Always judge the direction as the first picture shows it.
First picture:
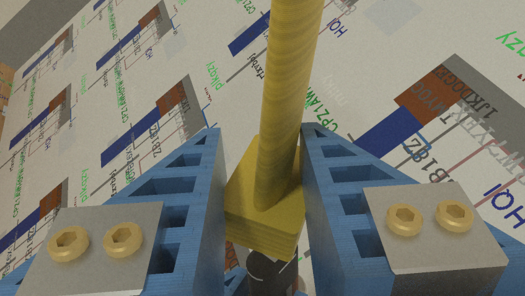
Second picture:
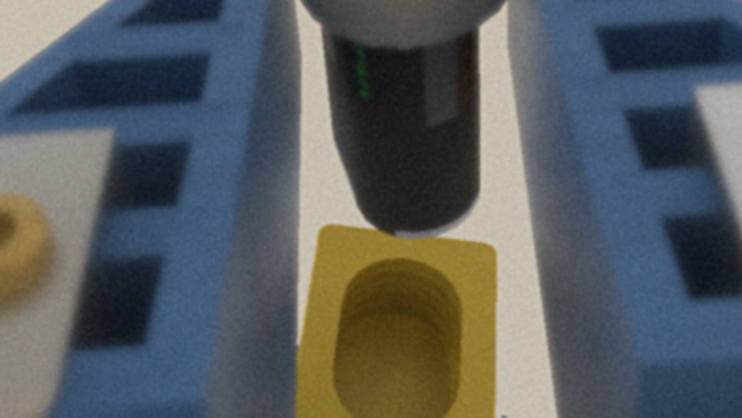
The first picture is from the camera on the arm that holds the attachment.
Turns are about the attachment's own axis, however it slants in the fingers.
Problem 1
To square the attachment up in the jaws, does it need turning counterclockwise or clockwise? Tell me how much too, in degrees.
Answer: counterclockwise, 22.5°
